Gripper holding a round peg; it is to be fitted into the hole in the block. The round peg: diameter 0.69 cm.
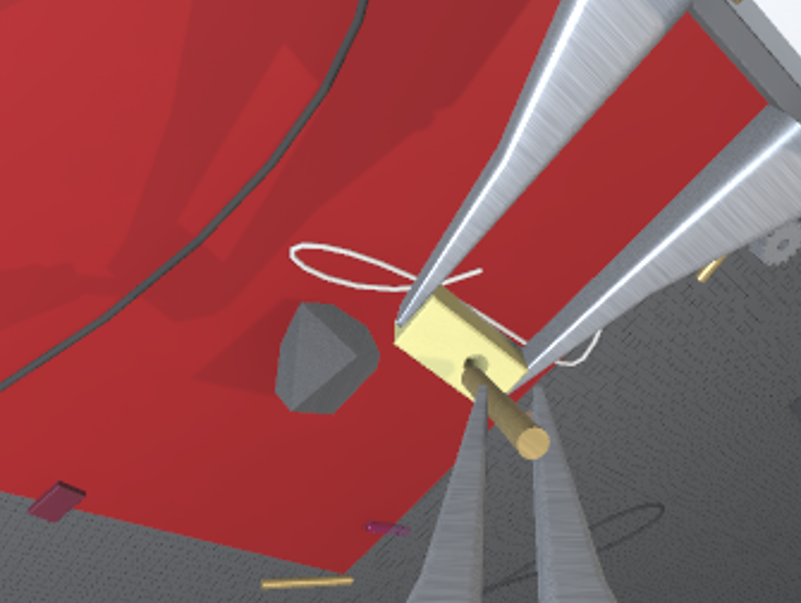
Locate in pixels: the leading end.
(472, 378)
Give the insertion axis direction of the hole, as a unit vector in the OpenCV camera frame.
[-0.07, -0.46, 0.89]
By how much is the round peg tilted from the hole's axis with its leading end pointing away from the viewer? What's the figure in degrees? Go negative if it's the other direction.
+11
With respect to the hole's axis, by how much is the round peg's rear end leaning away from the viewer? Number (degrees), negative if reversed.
-11
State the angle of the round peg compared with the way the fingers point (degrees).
28°
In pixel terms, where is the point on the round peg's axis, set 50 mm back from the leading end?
(518, 427)
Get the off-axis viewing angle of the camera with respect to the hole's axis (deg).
25°
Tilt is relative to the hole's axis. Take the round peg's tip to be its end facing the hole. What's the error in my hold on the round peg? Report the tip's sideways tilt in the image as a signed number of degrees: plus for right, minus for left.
-9°
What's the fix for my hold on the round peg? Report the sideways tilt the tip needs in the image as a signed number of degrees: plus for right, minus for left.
9°
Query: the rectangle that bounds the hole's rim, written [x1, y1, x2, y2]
[464, 354, 488, 377]
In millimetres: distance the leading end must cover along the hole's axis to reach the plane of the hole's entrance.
8 mm
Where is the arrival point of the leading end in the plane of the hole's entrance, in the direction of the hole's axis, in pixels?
(470, 366)
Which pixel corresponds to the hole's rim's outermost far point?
(478, 376)
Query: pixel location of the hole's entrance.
(476, 366)
